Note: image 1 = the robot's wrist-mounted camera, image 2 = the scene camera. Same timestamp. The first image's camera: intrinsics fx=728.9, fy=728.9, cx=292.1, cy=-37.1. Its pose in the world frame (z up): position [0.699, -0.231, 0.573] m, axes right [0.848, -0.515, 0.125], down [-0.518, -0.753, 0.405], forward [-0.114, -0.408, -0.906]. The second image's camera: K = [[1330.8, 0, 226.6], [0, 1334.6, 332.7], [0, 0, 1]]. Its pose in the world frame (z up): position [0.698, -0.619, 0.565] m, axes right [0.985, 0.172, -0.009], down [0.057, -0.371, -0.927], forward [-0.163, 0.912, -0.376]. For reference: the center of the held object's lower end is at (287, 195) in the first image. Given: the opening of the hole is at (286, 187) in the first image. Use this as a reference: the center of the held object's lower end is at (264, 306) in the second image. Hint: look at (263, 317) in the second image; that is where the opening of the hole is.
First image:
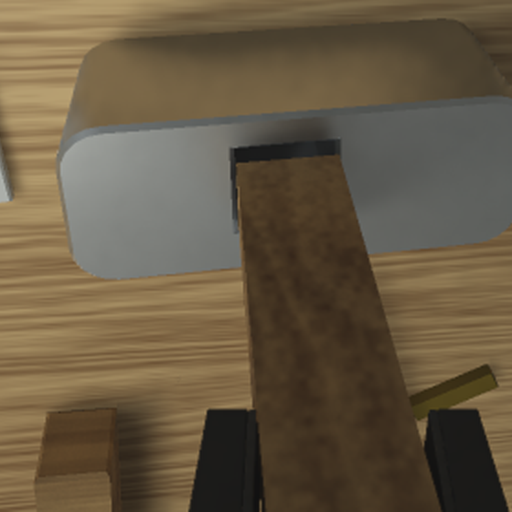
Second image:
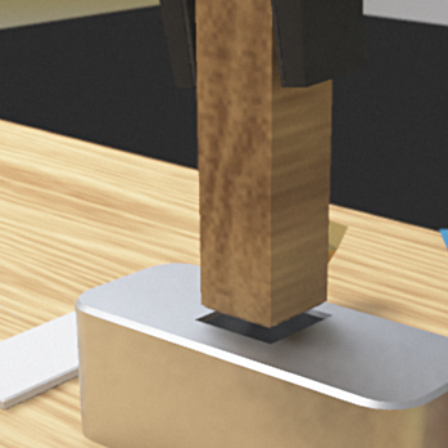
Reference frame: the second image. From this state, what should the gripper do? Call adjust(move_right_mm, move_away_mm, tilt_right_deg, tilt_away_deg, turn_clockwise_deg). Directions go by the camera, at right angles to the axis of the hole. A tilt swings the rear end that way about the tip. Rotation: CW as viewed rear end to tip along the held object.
adjust(-0.1, 0.0, 0, 0, 0)
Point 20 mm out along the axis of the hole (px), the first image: (298, 259)
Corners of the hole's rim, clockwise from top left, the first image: (234, 151), (336, 142), (334, 220), (237, 230)
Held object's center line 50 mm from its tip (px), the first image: (328, 429)
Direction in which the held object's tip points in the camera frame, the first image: [-0.13, -0.40, 0.91]
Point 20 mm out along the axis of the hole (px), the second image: (264, 236)
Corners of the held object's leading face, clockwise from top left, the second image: (207, 308), (259, 287), (320, 304), (269, 327)
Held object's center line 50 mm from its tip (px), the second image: (264, 94)
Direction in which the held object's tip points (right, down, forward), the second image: [0.01, 0.93, 0.38]
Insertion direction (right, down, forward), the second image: [0.01, 0.93, 0.38]
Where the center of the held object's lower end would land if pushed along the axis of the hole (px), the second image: (264, 317)
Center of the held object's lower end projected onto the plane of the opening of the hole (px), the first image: (286, 186)
